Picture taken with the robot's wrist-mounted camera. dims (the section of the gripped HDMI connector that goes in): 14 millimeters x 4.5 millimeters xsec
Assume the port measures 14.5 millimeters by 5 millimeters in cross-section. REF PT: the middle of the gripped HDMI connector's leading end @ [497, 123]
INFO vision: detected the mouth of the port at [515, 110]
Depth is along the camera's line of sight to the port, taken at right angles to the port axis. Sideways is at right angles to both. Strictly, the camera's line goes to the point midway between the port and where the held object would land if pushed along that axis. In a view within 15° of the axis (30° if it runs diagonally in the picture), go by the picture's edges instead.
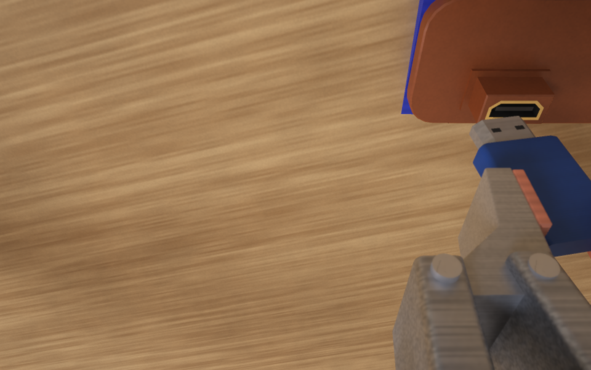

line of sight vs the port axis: 43 degrees
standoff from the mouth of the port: 19.0 mm
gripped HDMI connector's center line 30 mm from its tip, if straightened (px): [543, 212]
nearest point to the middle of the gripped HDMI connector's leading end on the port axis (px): [539, 152]
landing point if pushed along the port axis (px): [475, 83]

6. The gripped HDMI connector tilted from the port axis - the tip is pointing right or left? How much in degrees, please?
left, 4 degrees

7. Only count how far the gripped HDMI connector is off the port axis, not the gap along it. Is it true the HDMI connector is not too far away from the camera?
Yes

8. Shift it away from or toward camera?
Away

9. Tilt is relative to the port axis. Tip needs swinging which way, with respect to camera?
Away from the camera.

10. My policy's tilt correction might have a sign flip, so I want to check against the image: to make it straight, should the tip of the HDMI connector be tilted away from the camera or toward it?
The tip should be tilted away from the camera.

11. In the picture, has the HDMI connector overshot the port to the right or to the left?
It has overshot to the left.

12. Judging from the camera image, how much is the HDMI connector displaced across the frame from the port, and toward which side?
5.6 mm toward the left
